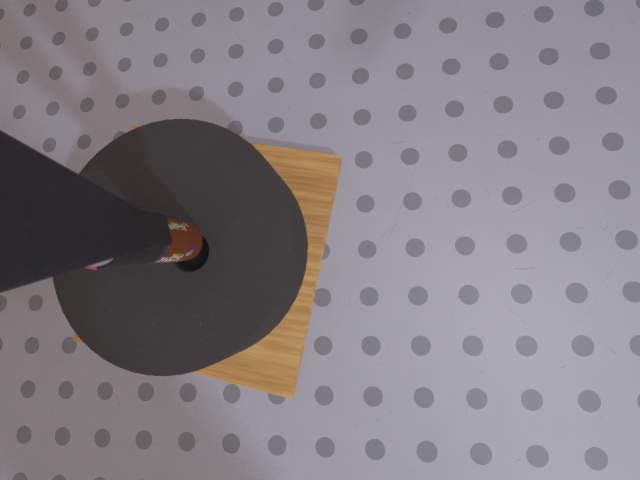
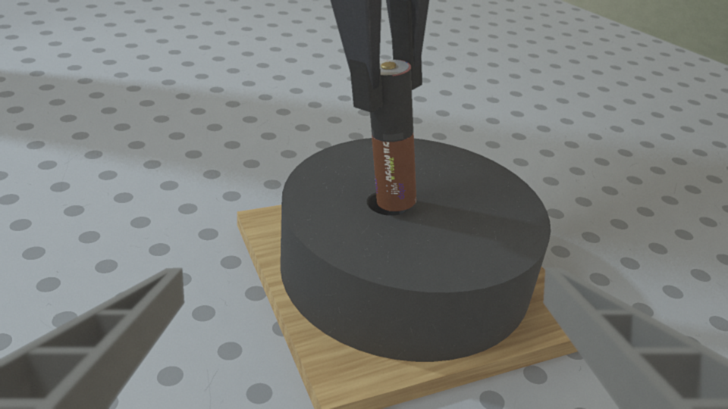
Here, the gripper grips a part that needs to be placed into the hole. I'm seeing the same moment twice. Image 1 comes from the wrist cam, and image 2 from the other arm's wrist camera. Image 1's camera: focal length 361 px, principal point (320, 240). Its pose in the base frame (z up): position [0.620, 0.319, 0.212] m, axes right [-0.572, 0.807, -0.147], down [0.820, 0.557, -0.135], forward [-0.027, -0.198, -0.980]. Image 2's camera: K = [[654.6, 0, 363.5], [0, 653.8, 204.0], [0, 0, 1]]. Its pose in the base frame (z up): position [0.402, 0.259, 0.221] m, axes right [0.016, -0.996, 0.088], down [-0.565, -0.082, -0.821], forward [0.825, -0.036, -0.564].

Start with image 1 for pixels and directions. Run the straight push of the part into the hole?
No. Swing the part's back end 5° up in the image and 8° away from the camera, pivoting on its tip. Shift the part 4.2 mm down in the image and 2.3 mm towards the camera. Then slide it straight in.

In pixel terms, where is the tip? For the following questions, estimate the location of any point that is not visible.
(183, 241)

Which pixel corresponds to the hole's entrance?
(189, 251)

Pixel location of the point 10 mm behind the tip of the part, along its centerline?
(174, 240)

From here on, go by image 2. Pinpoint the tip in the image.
(396, 200)

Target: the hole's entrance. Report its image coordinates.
(387, 203)

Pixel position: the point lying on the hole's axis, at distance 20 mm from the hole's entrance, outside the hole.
(392, 166)

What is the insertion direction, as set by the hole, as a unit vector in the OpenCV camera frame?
[-0.09, 0.82, 0.56]

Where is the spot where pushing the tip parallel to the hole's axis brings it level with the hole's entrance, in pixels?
(395, 207)

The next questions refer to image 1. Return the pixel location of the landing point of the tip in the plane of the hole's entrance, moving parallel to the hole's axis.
(187, 242)
